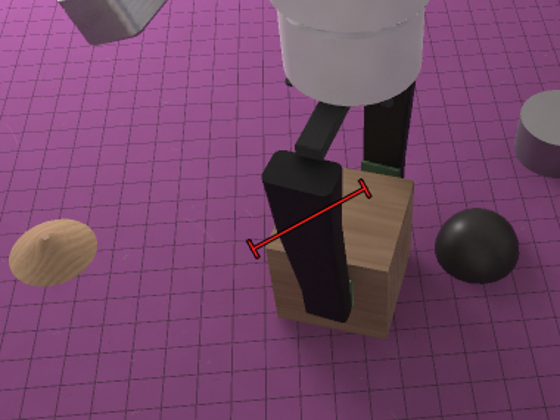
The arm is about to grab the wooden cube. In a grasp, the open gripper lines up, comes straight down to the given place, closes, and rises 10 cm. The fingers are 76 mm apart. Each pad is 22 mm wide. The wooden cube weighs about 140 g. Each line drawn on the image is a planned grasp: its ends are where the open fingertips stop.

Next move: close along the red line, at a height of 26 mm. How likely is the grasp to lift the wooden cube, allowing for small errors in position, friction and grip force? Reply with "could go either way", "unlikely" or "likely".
unlikely
